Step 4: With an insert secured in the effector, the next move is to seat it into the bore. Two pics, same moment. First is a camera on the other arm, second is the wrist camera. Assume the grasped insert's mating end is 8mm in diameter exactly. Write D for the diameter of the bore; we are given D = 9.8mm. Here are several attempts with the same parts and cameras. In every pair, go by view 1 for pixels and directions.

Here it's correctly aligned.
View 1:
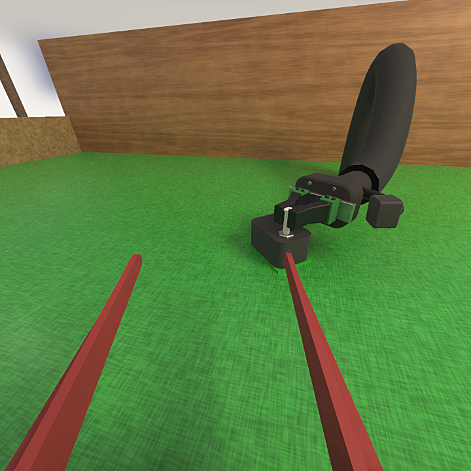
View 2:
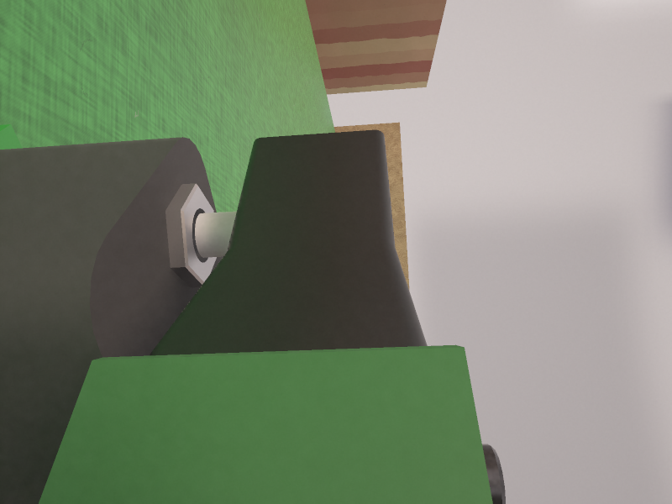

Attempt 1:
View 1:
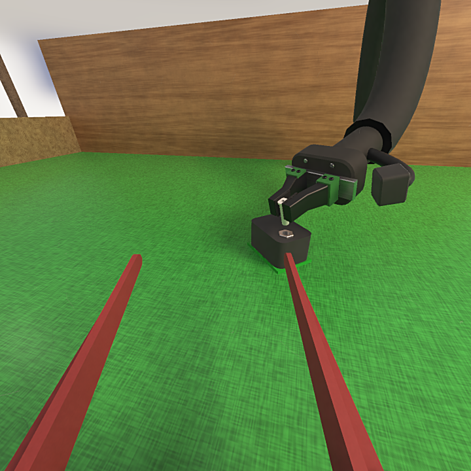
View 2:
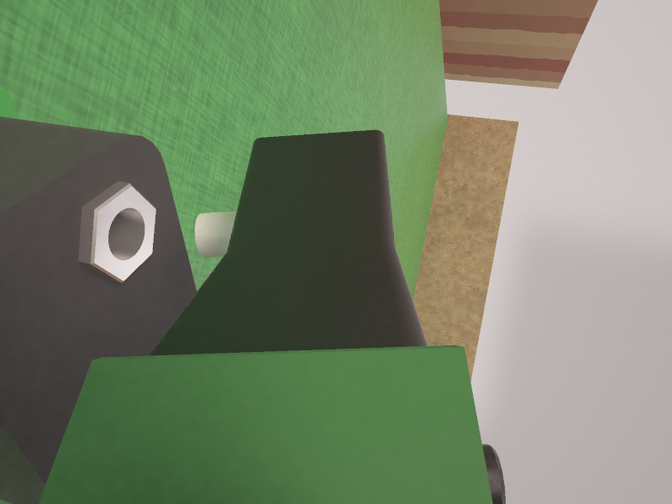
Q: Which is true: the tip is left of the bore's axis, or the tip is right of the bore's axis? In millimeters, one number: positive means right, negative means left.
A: -1.8

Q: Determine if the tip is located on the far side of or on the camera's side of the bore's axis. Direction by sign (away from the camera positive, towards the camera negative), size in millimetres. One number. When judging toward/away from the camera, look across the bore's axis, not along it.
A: -2.4

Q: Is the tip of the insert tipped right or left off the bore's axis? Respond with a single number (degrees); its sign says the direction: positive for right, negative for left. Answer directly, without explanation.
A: +10

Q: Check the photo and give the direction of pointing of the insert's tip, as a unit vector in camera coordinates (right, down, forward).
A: [0.23, 0.72, 0.65]
